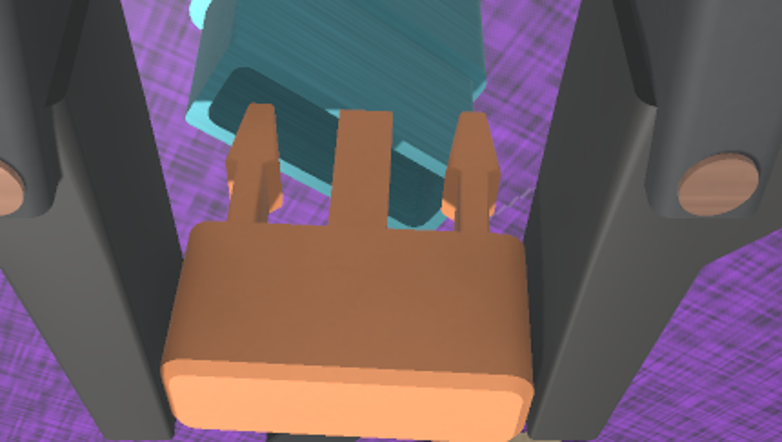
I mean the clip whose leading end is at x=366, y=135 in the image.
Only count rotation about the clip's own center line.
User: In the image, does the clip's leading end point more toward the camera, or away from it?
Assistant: away
